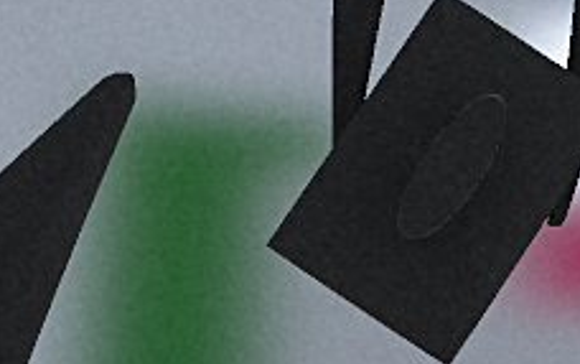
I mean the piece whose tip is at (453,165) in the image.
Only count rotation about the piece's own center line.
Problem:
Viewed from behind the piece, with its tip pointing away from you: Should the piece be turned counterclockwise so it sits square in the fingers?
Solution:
no
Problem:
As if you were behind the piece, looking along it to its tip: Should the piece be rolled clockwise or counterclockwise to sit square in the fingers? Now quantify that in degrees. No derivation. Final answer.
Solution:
24 deg clockwise
